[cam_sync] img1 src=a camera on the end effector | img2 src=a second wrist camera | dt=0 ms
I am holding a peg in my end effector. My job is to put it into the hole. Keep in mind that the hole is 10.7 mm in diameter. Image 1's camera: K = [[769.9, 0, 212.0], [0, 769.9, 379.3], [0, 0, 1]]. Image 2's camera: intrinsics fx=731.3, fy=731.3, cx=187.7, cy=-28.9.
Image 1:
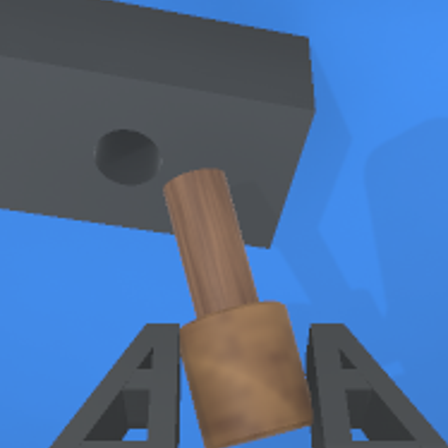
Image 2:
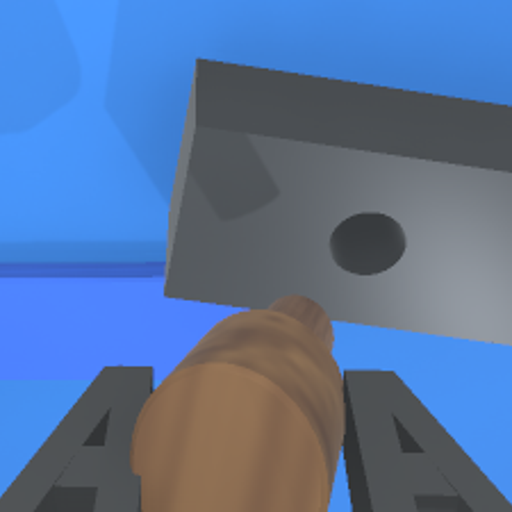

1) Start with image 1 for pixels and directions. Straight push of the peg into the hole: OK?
Not yet. Tilt the peg's rear end 19° left and 28° toward the camera, pivoting on its tip. Shift the peg 10.3 mm left and 5.9 mm away from the camera. Then slide it straight in.
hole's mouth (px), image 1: (127, 158)
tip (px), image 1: (194, 183)
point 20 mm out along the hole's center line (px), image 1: (115, 247)
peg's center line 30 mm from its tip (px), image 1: (247, 382)
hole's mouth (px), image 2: (367, 244)
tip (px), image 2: (297, 333)
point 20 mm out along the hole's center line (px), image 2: (405, 364)
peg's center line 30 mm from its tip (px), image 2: (245, 433)
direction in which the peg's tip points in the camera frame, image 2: [0.29, 0.17, 0.94]
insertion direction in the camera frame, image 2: [0.02, -0.33, 0.94]
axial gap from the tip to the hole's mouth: 11.2 mm
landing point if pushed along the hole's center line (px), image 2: (287, 270)
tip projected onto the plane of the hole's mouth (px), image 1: (196, 135)
